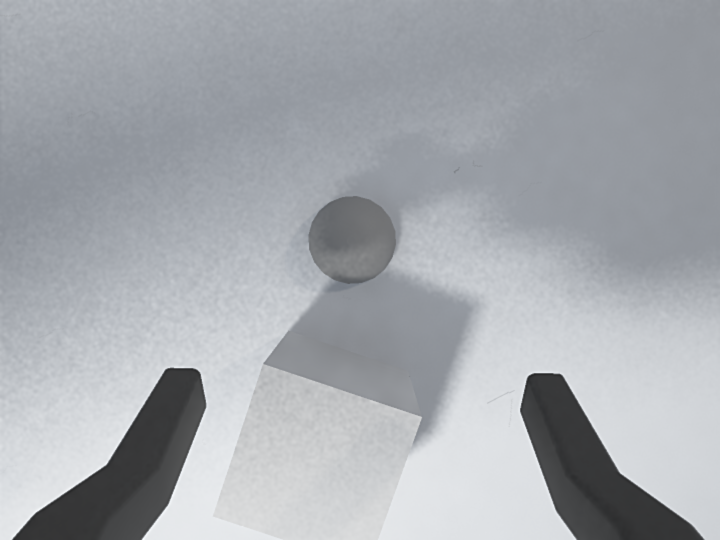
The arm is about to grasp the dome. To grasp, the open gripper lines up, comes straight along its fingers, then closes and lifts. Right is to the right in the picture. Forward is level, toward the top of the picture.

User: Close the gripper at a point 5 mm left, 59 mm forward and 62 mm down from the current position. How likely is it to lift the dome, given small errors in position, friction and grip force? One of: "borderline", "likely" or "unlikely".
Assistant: unlikely
